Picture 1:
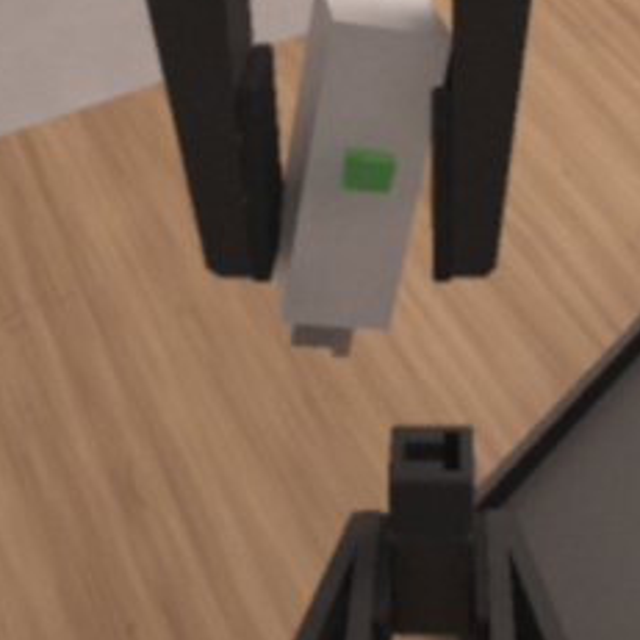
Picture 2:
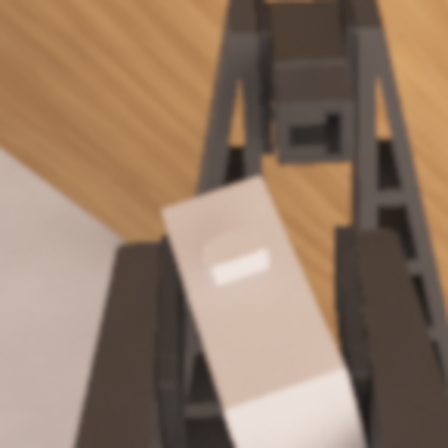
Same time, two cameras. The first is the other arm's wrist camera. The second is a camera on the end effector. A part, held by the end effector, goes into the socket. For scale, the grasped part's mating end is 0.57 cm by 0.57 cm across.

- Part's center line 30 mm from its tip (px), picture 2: [286, 405]
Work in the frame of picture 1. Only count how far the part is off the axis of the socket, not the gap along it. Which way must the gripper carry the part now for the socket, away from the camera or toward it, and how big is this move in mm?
Toward the camera, 1.5 mm.
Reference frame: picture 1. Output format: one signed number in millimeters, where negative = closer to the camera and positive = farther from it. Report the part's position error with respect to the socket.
1.5
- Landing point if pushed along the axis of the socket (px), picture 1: [324, 446]
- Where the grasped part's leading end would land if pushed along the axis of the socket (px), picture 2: [214, 136]
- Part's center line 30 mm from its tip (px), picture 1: [370, 63]
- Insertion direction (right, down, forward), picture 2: [-0.06, -0.57, 0.82]
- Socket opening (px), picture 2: [315, 135]
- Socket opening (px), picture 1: [431, 450]
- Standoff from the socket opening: 13.7 mm
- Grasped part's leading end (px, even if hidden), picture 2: [215, 214]
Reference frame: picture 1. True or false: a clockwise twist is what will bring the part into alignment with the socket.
True
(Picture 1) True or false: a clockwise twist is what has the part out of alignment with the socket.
False
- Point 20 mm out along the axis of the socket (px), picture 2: [328, 253]
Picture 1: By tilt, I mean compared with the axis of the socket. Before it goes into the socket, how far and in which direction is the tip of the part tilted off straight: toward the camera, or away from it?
4.1° toward the camera
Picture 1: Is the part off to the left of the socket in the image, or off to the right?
It's off to the left.
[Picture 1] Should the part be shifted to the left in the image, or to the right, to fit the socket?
It should be shifted to the right.
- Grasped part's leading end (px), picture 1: [317, 340]
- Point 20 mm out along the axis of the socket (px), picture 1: [430, 292]
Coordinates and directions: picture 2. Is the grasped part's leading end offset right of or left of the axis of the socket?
Left
